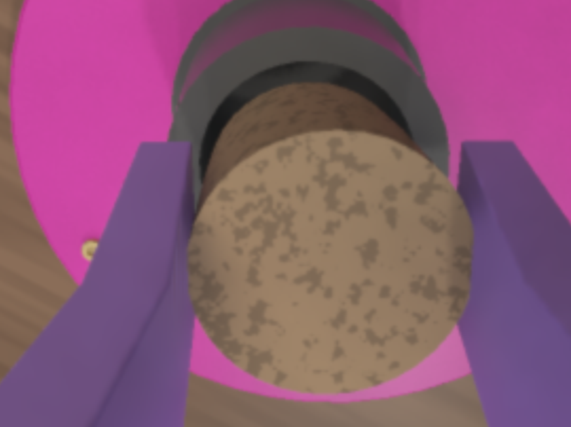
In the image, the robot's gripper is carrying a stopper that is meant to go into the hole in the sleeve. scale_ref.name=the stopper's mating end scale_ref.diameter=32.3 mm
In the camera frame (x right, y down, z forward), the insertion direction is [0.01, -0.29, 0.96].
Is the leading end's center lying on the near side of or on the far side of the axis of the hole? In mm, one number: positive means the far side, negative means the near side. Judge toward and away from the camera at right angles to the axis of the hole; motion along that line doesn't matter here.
-0.1
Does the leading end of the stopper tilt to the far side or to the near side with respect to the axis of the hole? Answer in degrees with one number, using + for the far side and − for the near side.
-1
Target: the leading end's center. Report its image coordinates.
(308, 176)
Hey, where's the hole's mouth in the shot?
(307, 166)
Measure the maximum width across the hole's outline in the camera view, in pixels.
217 px
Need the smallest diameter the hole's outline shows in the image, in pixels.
202 px
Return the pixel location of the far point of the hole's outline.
(320, 263)
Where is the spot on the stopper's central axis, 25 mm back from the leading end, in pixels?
(327, 251)
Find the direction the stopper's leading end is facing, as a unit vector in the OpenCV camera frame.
[-0.04, -0.29, 0.96]
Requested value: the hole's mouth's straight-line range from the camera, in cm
14.1 cm
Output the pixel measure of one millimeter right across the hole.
6.5
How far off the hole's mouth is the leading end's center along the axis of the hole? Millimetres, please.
4.7 mm
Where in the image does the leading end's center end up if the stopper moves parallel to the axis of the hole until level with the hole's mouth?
(306, 165)
